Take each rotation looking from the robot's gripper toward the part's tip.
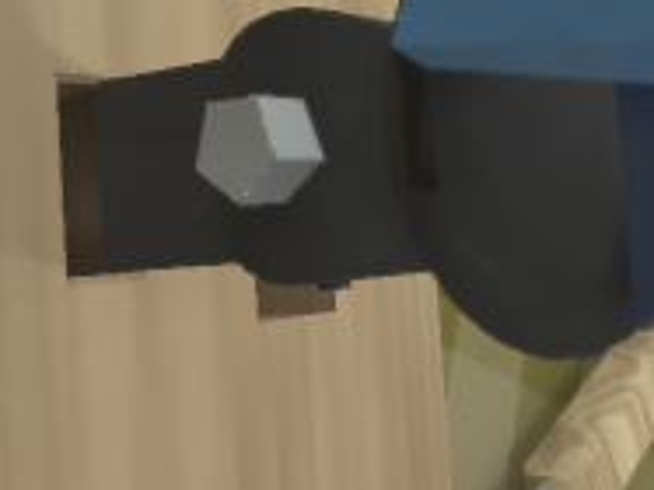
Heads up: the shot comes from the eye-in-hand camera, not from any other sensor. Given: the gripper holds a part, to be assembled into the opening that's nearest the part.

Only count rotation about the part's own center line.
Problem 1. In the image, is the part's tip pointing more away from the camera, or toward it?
Away
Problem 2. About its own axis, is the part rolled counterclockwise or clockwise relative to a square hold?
Counterclockwise
